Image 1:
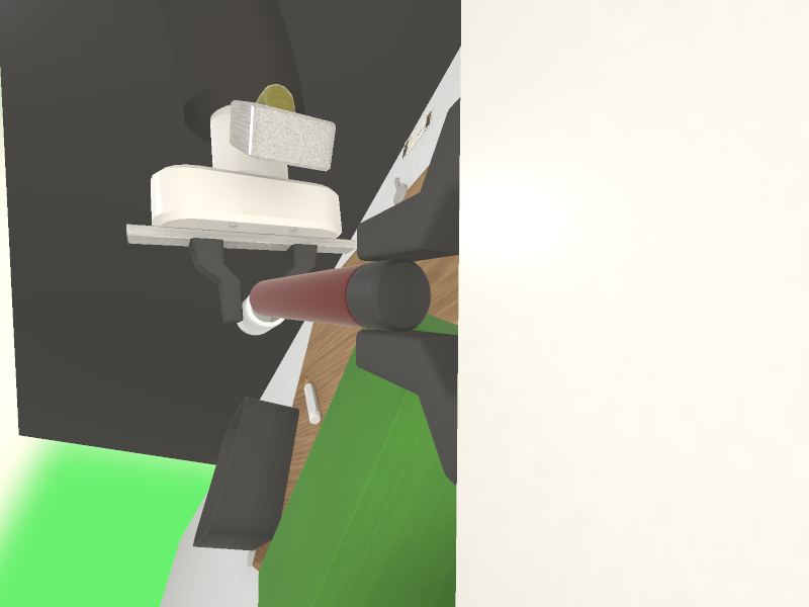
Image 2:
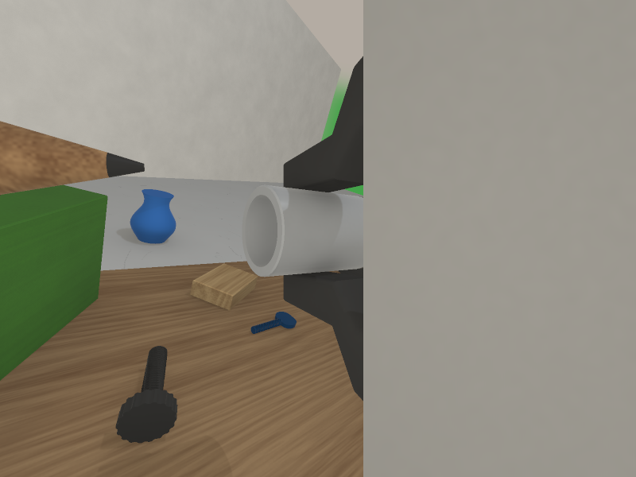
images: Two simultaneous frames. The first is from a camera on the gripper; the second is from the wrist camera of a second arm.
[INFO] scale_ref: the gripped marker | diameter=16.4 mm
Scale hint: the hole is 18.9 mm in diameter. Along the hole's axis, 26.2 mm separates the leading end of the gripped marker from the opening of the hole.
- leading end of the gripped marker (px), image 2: [144, 167]
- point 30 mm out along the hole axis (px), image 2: [122, 228]
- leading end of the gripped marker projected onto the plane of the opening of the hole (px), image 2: [257, 181]
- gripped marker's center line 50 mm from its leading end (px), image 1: [286, 297]
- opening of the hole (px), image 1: [268, 306]
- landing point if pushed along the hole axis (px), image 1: [244, 309]

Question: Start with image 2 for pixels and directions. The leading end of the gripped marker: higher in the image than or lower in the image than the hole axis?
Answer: higher

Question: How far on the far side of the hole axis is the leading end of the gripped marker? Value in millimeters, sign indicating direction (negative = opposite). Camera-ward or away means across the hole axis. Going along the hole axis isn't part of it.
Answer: 2.5

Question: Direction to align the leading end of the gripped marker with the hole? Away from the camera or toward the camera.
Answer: toward
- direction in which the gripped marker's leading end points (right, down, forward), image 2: [0.91, -0.02, 0.42]
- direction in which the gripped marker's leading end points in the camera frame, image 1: [-0.57, 0.00, 0.82]

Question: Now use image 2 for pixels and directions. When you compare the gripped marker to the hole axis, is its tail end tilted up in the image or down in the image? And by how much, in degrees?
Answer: down, 2.6°

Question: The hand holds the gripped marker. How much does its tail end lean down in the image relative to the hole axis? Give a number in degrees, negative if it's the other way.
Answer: 2.6
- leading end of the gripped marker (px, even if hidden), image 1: [254, 298]
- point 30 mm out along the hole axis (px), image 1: [282, 294]
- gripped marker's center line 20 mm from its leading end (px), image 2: [18, 158]

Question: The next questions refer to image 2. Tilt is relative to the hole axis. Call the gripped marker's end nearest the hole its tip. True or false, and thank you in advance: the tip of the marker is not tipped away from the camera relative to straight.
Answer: True

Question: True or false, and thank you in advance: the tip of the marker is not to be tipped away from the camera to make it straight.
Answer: False
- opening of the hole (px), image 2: [259, 231]

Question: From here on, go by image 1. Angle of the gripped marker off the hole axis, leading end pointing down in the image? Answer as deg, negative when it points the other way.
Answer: -12.0

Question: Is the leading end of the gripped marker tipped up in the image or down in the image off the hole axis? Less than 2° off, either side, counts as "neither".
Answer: up
